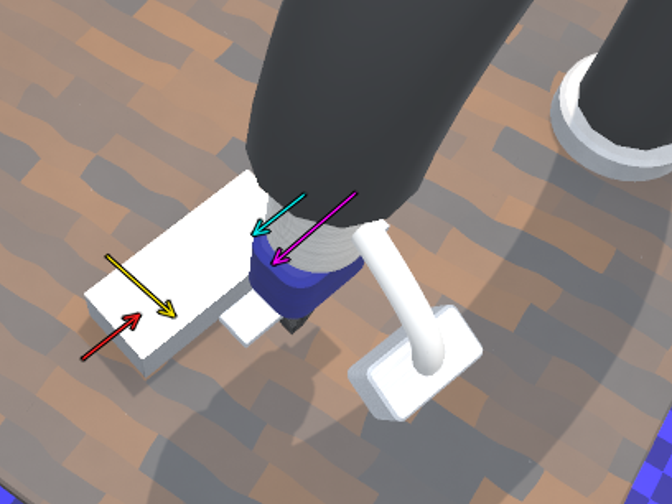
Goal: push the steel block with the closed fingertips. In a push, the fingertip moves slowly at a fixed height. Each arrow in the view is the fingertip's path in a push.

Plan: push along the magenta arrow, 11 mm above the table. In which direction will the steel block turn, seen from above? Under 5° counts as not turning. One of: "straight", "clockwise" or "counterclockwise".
clockwise
